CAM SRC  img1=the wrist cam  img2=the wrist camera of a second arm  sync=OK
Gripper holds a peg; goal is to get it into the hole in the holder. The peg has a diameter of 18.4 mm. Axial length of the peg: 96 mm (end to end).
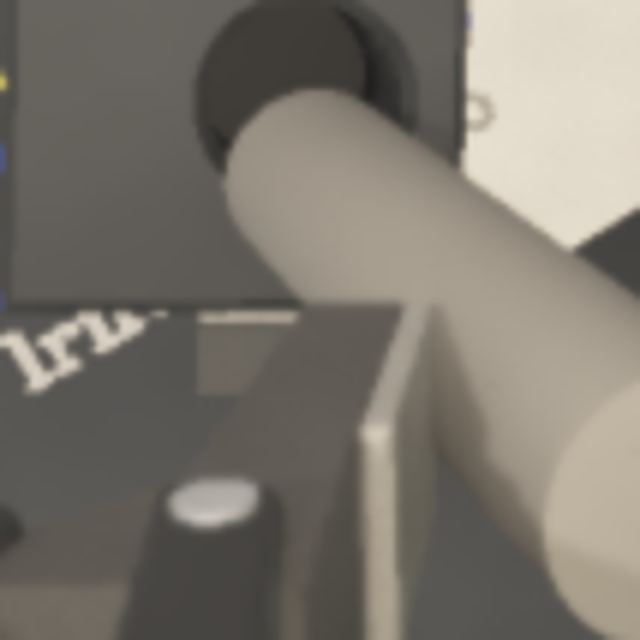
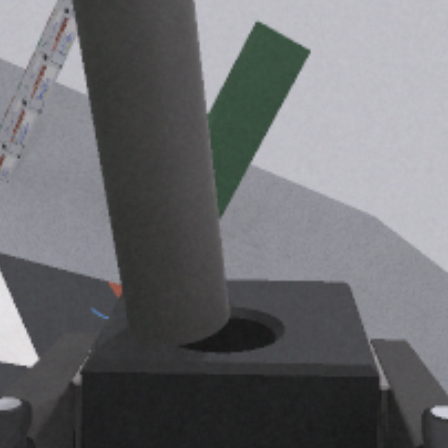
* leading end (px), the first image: (314, 177)
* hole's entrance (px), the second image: (221, 327)
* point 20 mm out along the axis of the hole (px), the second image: (222, 221)
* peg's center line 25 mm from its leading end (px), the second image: (160, 189)
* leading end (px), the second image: (179, 318)
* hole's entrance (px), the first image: (307, 101)
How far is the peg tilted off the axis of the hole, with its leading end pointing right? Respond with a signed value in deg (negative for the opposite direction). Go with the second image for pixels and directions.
+7
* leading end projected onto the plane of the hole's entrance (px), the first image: (313, 175)
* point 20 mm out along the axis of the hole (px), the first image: (324, 118)
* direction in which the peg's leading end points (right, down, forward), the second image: [0.08, 0.91, 0.41]
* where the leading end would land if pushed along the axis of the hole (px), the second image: (179, 328)
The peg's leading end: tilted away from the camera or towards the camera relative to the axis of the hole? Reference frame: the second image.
away
